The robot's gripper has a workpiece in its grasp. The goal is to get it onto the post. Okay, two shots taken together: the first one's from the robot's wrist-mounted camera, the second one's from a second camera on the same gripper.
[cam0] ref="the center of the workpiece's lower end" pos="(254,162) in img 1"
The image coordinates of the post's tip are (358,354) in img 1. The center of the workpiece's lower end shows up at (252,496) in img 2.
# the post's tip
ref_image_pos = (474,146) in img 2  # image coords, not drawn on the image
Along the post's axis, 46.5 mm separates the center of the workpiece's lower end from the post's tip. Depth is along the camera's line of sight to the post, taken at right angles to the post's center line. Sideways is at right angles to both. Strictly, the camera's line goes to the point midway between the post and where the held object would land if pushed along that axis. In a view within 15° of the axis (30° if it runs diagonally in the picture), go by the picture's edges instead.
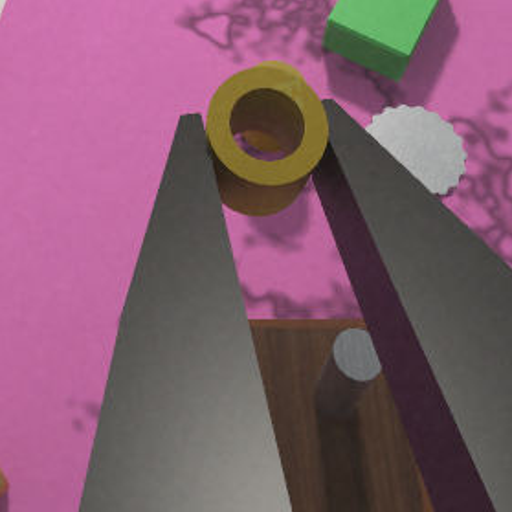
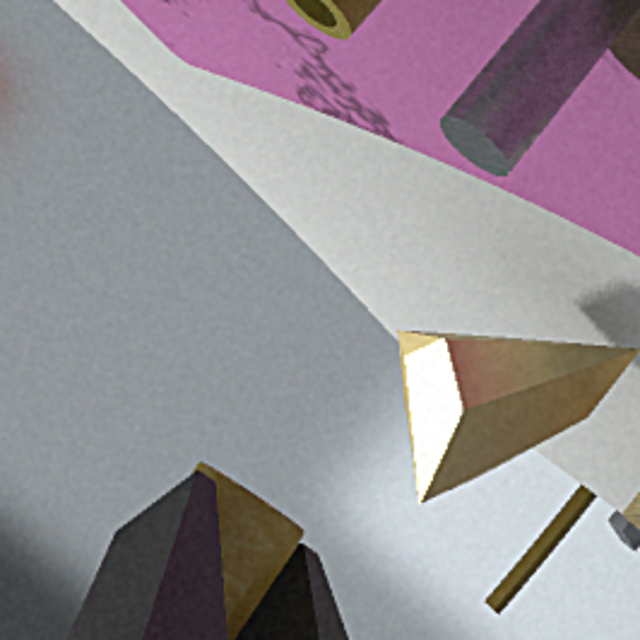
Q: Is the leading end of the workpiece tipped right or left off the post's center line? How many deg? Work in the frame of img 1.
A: 5° left
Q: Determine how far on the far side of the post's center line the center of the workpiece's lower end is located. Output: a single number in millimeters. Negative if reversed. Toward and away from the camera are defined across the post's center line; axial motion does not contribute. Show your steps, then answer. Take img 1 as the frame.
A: Img 1: leading end at (254,162), post at (358,354)
Img 2: leading end at (252,496), post at (474,146)
Let g be the gap along the axis, d the offset away from img 1's camera, and s the offset to the right in img 1
s ≈ -26.0 mm
In img 1 it looks 15.0 mm out along the axis: 0.3 g + 0.93 d + 0.22 s = 15.0
In img 2 it looks 52.7 mm out along the axis: 0.94 g + 0.17 d - 0.31 s = 52.7
Solving: g = 46.2 mm, d = 7.4 mm
=> 7.4
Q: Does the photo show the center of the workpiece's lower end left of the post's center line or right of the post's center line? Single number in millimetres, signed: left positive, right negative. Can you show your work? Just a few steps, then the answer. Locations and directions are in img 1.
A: Leading end at (254,162), post at (358,354)
Gap along the axis ≈ 46.5 mm
Pushed straight on, it lands at (240,264)
Its miss has a component of 139.5 px left
Scale that way ≈ 5.36 px/mm
Offset = 139.5 / 5.36 = 26.0 mm
=> 26.0
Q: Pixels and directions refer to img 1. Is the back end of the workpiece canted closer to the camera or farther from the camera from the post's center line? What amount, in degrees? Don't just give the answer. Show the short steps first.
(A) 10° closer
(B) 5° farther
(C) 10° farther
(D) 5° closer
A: If it were straight, the workpiece would be seen about 26° from end-on
It's seen about 16° from end-on
Its back end leans 26 - 16 = 10° closer to the camera, so its leading end points farther from the camera
=> A
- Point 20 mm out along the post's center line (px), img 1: (375,322)
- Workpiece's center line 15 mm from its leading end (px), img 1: (262,136)
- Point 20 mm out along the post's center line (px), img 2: (359,287)
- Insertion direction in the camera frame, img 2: [0.63, -0.76, -0.14]
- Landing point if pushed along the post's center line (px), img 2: (470,230)
